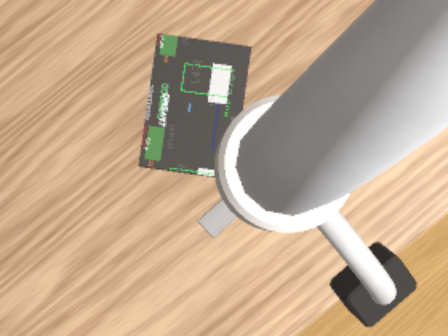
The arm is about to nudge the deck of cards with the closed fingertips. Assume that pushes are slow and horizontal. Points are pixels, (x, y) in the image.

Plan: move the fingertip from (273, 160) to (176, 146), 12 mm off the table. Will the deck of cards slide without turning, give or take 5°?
No
